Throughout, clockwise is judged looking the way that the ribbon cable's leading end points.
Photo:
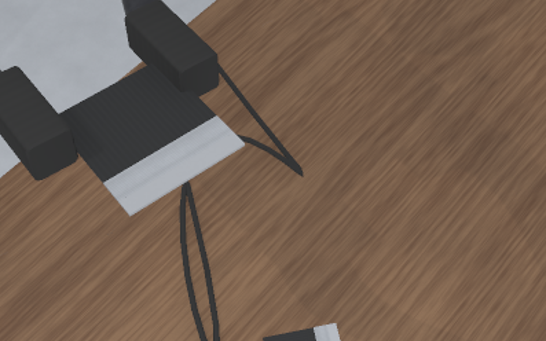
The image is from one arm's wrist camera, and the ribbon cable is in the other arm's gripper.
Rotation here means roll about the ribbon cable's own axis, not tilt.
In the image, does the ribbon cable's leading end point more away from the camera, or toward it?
toward
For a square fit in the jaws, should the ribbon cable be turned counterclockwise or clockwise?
counterclockwise
